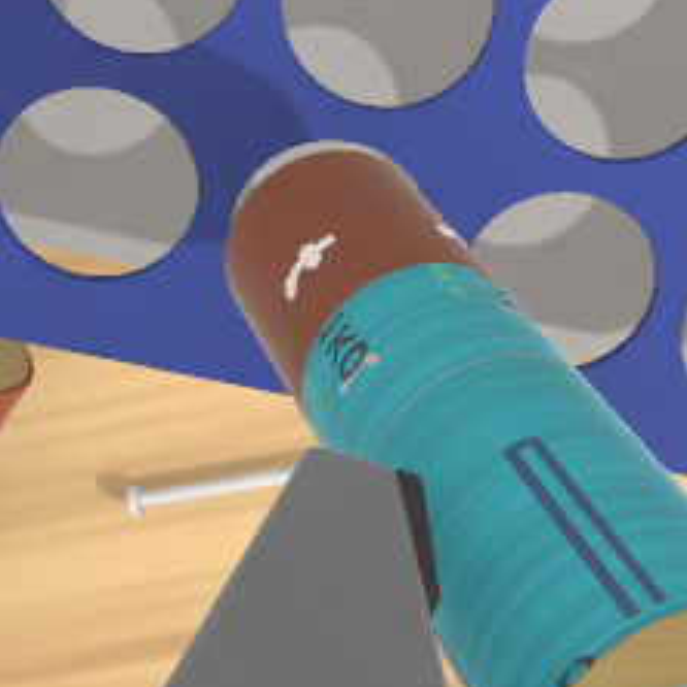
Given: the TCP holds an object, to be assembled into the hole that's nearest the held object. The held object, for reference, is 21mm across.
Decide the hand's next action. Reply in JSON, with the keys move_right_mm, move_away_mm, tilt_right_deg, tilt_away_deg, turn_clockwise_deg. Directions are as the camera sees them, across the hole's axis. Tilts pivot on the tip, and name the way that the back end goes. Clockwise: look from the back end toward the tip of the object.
{"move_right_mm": 0.7, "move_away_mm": 4.5, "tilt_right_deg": -18, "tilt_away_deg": -7, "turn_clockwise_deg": 0}
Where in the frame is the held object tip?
(325, 245)
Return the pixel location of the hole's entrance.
(330, 237)
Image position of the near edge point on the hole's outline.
(326, 141)
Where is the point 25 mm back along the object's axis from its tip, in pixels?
(417, 371)
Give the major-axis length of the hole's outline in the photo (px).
201
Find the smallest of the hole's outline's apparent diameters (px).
187
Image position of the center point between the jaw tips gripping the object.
(577, 547)
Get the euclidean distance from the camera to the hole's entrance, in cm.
17.5 cm
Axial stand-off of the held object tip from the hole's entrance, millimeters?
13 mm
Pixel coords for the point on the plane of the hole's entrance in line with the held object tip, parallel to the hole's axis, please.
(323, 198)
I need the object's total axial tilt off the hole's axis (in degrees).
19
